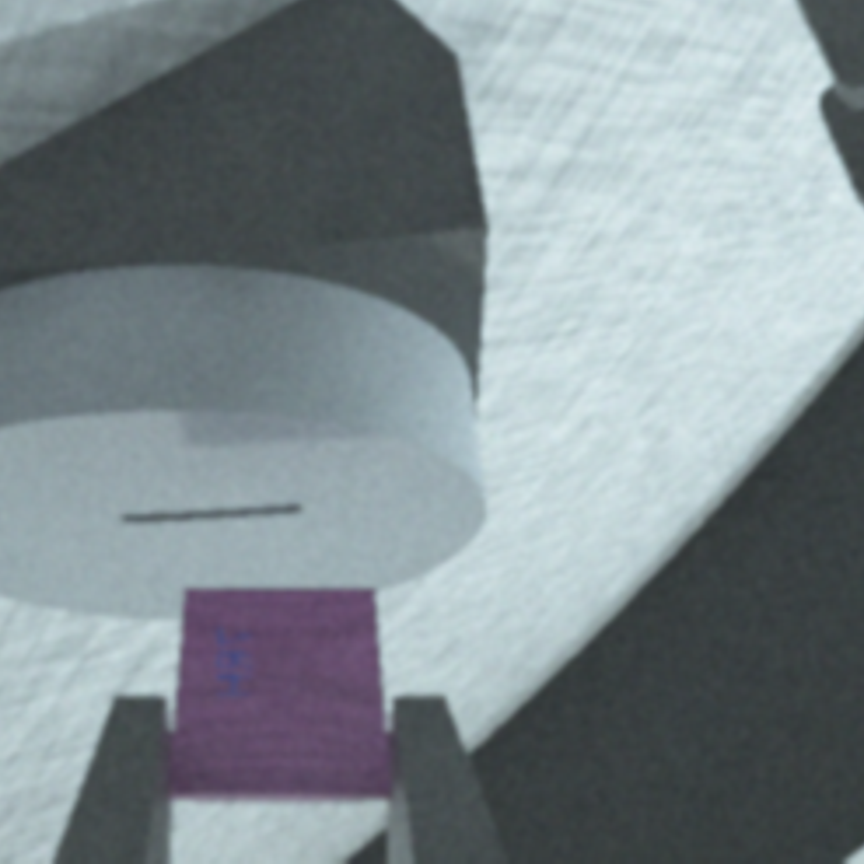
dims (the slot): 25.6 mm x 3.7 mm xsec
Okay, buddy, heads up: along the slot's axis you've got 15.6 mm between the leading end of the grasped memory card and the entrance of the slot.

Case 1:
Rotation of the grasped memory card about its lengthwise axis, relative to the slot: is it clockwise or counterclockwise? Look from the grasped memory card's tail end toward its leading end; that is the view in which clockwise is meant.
clockwise

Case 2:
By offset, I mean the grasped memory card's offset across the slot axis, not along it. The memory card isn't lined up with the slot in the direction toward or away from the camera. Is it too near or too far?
Too near

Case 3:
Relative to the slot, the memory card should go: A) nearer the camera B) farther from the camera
B

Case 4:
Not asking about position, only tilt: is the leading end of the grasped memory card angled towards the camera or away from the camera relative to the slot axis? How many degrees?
away, 25.5°

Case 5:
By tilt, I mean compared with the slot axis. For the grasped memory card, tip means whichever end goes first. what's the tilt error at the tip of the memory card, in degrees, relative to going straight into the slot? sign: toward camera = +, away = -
-25.5°

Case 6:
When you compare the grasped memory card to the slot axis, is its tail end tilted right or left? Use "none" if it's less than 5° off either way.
none

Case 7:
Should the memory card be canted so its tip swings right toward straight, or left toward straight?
Left

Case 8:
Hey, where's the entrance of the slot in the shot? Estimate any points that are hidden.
(210, 514)

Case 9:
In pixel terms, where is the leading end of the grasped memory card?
(279, 592)

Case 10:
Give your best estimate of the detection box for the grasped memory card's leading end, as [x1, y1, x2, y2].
[184, 585, 375, 596]

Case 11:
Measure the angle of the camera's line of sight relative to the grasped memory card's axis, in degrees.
47.2°

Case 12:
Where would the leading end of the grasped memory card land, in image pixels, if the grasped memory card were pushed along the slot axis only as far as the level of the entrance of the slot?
(274, 481)
